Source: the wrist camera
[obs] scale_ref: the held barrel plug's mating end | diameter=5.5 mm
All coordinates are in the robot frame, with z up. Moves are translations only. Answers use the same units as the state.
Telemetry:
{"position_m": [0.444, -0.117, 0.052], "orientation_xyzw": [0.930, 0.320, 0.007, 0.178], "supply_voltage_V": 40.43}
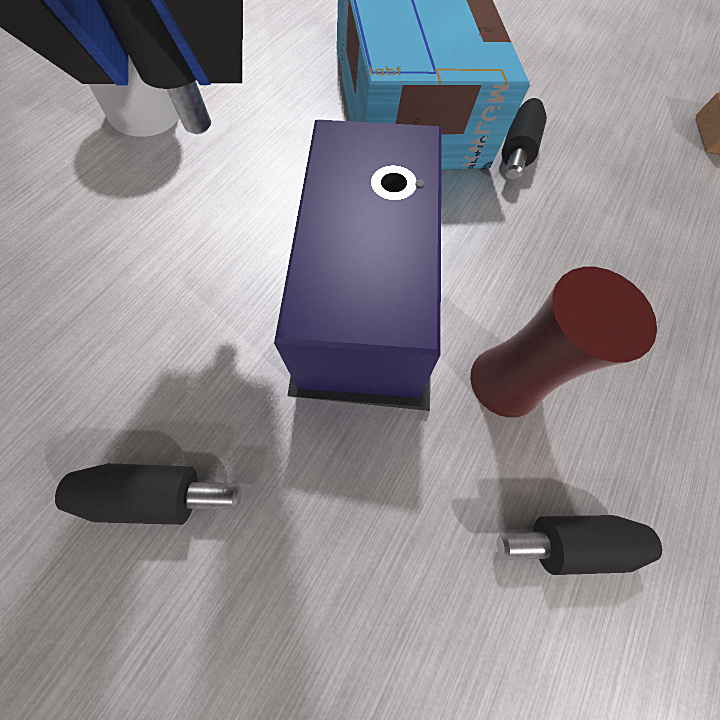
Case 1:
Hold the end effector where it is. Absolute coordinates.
[0.444, -0.117, 0.052]
